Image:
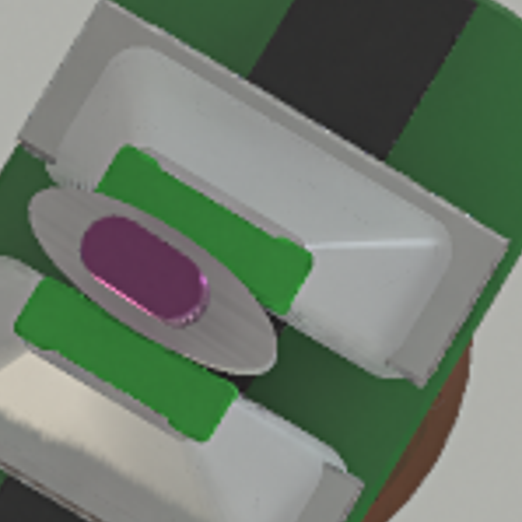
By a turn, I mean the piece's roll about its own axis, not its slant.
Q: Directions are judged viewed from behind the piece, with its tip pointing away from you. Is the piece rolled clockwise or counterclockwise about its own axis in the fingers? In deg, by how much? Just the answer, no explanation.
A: counterclockwise, 2.6 deg
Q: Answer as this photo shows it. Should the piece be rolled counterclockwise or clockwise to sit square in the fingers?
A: counterclockwise
